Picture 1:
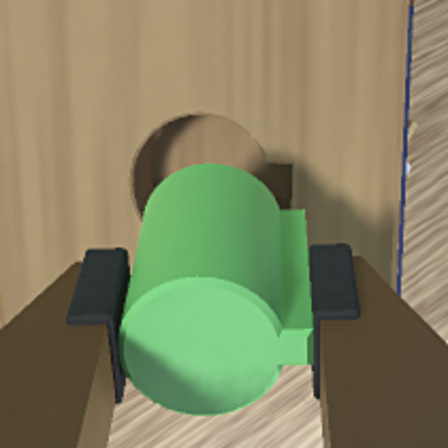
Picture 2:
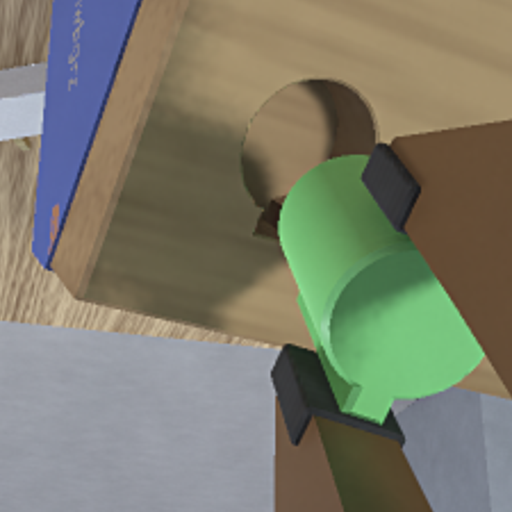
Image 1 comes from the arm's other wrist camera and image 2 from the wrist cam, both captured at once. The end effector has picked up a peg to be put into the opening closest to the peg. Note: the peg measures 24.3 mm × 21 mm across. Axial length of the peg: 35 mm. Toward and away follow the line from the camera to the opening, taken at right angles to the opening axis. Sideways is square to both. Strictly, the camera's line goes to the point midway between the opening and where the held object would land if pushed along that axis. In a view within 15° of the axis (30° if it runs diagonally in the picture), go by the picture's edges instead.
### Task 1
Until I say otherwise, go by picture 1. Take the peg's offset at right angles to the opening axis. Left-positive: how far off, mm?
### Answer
-6 mm

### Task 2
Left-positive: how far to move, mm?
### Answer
6 mm

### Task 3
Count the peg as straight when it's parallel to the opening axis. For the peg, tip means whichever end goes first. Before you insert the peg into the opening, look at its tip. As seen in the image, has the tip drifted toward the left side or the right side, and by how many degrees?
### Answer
The left side, 7 degrees

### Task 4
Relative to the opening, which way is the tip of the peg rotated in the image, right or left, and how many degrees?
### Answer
Left, 7 degrees

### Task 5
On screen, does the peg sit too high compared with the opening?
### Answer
No

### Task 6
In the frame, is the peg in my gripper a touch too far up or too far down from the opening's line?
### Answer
down

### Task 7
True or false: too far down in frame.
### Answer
True

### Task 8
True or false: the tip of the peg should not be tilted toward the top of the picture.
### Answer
True

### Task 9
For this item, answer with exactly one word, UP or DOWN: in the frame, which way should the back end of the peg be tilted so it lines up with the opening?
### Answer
UP

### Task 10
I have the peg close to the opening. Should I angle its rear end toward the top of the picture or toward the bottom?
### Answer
Top
